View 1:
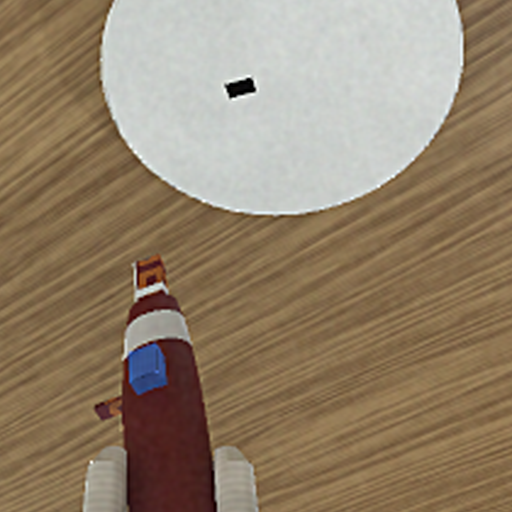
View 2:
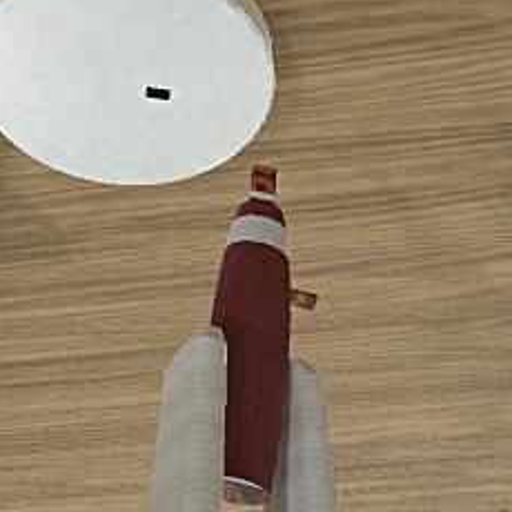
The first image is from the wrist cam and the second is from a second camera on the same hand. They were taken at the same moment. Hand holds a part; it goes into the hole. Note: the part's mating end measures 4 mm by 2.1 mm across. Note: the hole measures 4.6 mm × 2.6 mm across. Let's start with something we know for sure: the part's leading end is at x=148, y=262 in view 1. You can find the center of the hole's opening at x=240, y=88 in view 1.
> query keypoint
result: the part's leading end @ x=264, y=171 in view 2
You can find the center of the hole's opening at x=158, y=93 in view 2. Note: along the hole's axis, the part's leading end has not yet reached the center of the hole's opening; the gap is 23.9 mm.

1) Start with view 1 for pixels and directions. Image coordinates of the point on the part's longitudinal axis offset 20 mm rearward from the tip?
x=161, y=397
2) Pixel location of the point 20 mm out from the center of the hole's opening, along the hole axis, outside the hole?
x=247, y=158
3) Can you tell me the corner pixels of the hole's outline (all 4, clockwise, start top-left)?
x=225, y=85, x=251, y=77, x=255, y=91, x=229, y=97
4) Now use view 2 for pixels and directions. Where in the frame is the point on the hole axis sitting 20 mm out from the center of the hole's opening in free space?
x=144, y=179
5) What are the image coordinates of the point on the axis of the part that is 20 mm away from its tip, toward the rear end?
x=253, y=294
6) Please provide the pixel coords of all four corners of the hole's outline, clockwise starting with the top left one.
x=147, y=87, x=170, y=90, x=168, y=100, x=145, y=96
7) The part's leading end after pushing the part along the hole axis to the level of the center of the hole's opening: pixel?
x=258, y=68
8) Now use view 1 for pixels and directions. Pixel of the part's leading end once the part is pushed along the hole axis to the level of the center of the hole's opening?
x=161, y=162
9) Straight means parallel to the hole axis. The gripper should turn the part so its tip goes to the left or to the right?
So the tip goes to the right.
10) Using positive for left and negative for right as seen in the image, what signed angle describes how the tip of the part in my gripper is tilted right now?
9.6°
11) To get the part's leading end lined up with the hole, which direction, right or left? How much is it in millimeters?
13.5 mm right
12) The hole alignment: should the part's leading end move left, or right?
right
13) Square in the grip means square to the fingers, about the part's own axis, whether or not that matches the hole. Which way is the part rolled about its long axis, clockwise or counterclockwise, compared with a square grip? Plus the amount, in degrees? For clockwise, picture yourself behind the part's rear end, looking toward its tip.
Can't tell exactly from this view: probably between 3.0 deg clockwise and 24.0 deg counterclockwise. A closer look or another angle would help.
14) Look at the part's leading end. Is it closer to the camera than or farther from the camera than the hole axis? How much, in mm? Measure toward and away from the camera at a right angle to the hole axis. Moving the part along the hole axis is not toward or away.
16.0 mm farther
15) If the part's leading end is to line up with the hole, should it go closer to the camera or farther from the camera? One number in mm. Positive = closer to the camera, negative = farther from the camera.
16.0
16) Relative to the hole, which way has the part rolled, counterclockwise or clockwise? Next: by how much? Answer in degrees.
Can't tell exactly from this view: probably between 10.0 deg clockwise and 18.0 deg counterclockwise. A closer look or another angle would help.
